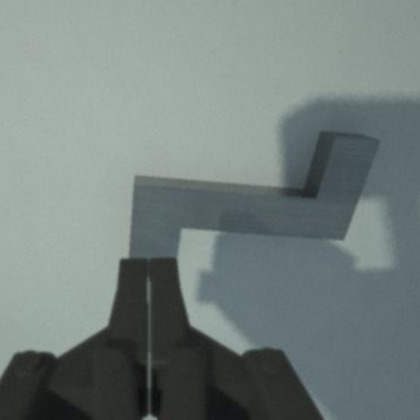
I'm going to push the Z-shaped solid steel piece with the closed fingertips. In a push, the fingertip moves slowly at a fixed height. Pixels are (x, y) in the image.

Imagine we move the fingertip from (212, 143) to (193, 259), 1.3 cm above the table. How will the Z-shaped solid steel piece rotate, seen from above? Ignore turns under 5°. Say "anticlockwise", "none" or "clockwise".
anticlockwise
